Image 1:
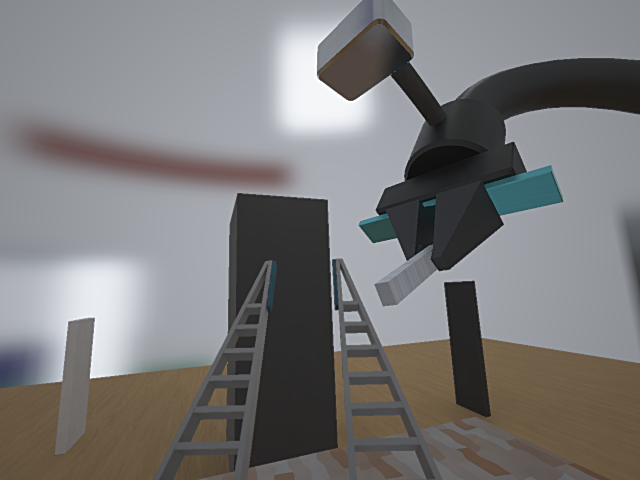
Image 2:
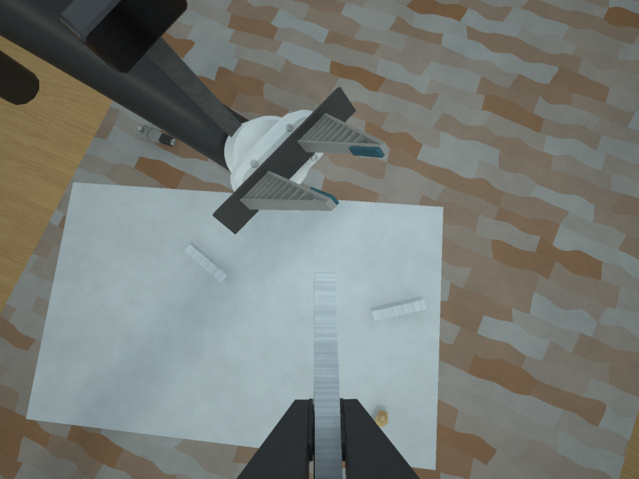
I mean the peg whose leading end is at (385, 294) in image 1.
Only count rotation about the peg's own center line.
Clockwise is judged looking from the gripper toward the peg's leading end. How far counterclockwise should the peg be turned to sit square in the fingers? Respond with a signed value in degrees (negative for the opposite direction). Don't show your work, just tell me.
4
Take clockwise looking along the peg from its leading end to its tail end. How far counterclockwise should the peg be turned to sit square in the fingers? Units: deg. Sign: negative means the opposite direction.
-4
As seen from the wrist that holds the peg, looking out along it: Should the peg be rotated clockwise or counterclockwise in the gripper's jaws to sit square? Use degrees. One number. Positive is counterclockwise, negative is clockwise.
4
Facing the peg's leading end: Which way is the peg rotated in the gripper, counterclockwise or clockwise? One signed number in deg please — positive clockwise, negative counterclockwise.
-4
